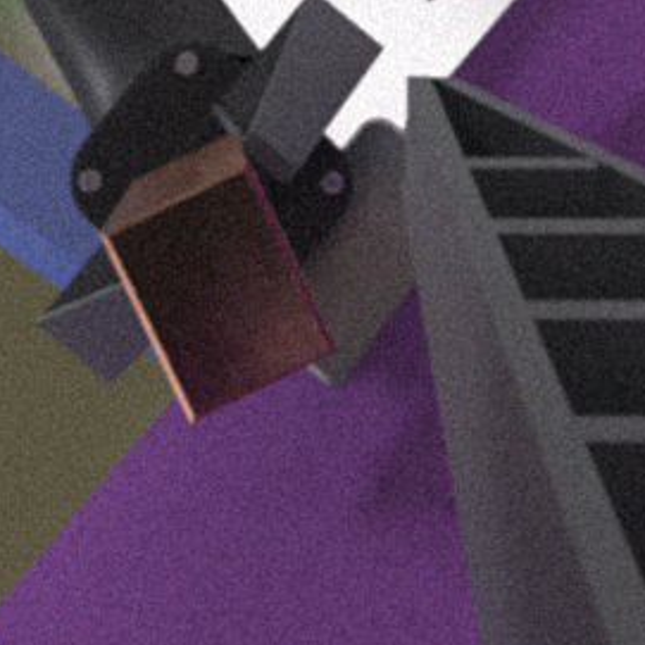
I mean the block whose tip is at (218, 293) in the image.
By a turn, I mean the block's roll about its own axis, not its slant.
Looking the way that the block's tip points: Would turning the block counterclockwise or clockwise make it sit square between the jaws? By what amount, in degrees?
25 deg clockwise
